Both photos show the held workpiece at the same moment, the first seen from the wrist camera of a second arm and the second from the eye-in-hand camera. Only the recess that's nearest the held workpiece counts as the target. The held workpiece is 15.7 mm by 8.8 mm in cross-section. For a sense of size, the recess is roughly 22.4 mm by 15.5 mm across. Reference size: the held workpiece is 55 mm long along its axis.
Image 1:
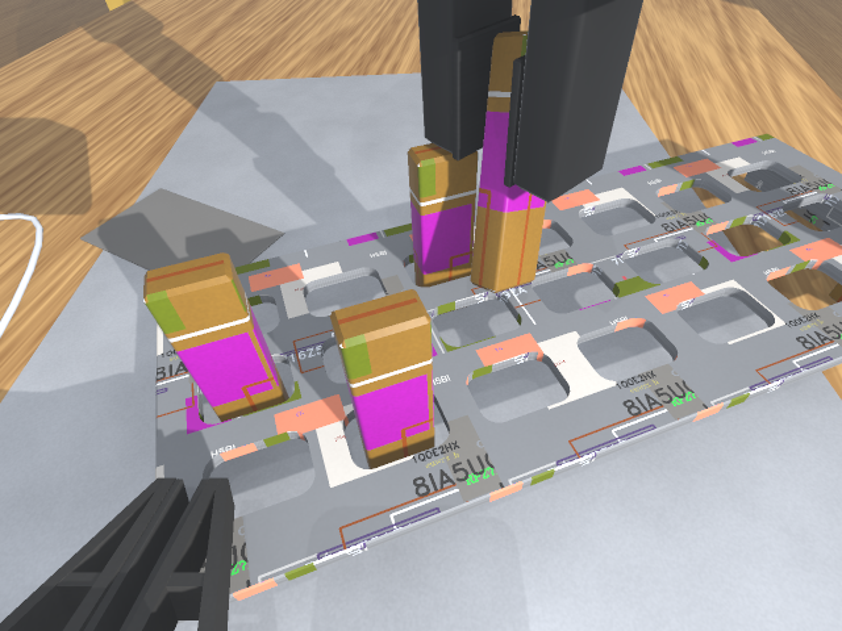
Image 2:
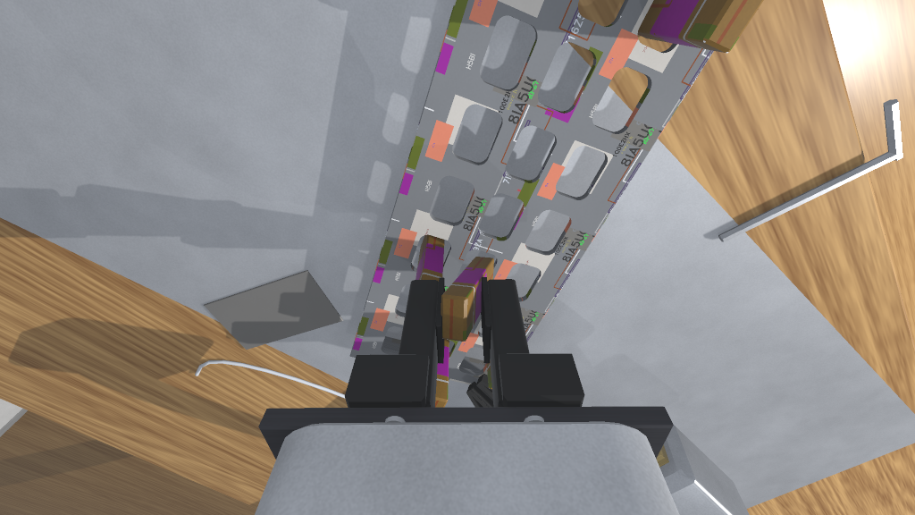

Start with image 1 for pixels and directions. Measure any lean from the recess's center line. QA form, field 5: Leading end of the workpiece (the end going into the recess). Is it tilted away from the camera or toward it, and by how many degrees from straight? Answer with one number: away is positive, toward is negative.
-23.9°
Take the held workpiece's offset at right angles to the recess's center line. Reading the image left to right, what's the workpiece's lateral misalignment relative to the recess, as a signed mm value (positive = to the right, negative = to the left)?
+6.0 mm
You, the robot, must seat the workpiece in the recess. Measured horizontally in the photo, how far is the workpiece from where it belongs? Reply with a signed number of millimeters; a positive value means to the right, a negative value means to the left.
+6.0 mm
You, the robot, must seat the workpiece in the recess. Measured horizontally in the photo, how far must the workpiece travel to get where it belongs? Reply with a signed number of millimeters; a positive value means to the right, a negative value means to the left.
-6.0 mm
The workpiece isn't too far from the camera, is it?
Yes, it is.
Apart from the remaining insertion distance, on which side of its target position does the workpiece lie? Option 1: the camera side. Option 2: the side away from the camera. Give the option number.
2
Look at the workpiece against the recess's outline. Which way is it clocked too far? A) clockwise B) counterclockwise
B
